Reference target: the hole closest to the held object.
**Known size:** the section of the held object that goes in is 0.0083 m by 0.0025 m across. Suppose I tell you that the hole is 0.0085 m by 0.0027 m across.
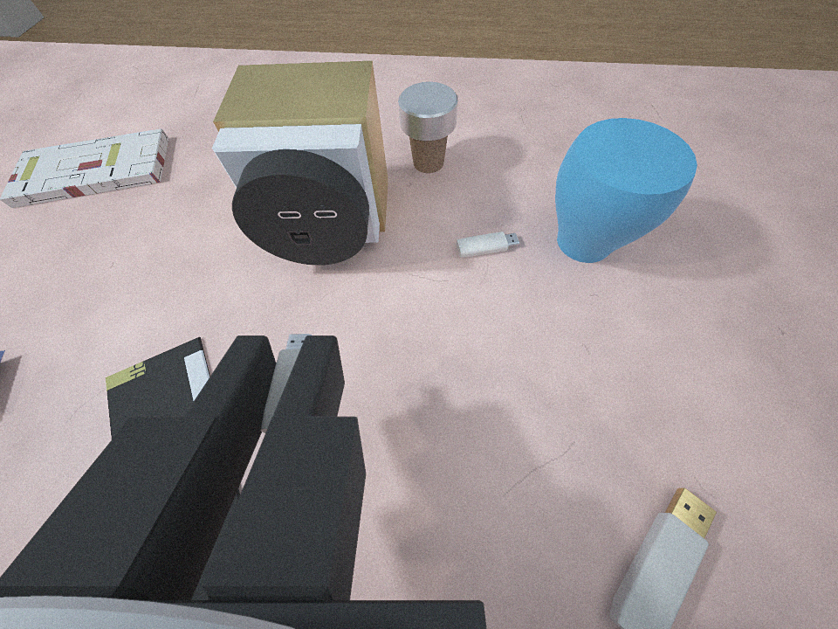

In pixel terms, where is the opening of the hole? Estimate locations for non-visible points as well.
(325, 214)
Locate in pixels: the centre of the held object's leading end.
(300, 335)
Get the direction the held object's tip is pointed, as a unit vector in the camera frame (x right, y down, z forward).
[-0.01, -0.82, 0.57]
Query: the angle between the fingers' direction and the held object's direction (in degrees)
20°
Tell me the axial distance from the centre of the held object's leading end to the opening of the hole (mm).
58.2 mm
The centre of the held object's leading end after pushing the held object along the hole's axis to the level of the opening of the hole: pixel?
(322, 212)
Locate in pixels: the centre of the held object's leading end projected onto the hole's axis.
(304, 336)
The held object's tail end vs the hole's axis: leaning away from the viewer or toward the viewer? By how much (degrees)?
toward, 6°
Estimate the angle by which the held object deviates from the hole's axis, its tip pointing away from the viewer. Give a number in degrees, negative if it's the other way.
6
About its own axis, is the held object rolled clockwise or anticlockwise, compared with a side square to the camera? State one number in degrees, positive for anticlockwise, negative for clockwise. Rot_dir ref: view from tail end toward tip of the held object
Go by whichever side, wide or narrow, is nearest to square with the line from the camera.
21
